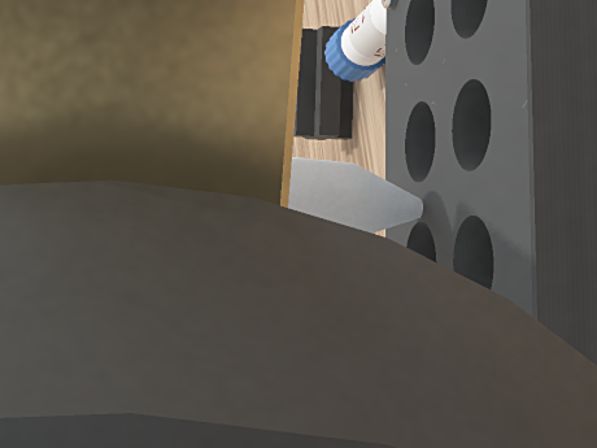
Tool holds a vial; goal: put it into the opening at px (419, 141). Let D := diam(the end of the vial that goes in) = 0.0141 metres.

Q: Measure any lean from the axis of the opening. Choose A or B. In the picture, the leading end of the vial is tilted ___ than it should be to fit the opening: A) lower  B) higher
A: A

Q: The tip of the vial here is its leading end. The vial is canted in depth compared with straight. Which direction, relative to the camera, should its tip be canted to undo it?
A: Toward the camera

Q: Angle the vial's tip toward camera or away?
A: toward

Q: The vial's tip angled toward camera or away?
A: away

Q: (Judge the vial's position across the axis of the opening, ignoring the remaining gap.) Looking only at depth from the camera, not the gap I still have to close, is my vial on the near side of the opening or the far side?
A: It's on the near side.

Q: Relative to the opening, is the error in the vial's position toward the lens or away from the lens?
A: Toward the lens

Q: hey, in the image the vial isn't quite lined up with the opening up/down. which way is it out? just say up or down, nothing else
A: down

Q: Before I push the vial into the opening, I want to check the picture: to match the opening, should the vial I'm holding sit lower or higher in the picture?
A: higher
